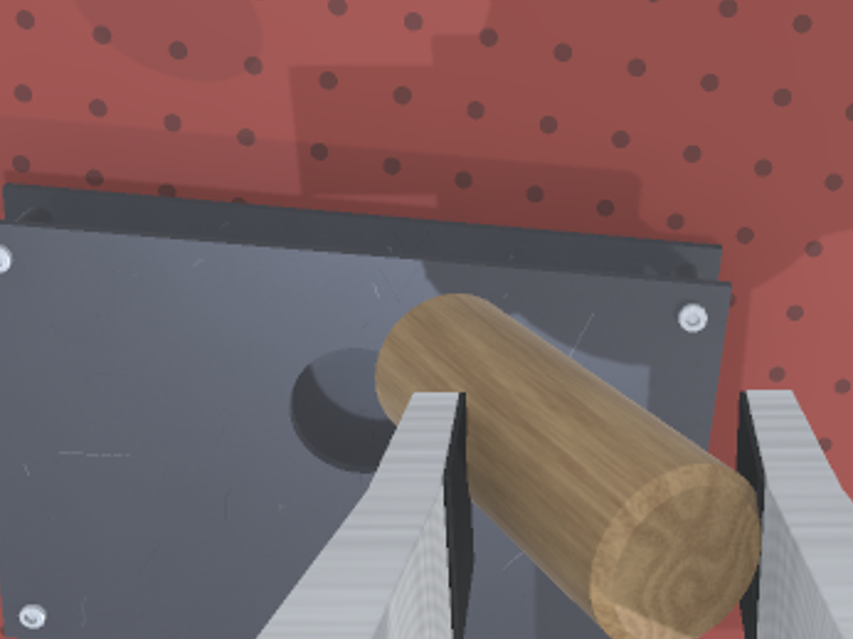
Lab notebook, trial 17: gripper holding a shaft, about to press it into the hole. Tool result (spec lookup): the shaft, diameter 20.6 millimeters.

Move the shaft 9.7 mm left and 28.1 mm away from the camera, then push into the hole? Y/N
No. Tilt the shaft's back end 27 degrees left and 12 degrees away from the camera, pivoting on its tip. Then make that move, and guide it straight in.
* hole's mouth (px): [359, 412]
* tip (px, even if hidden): [443, 363]
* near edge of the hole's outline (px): [376, 351]
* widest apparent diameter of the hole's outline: 142 px
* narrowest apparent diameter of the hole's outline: 123 px
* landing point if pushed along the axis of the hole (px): [463, 275]
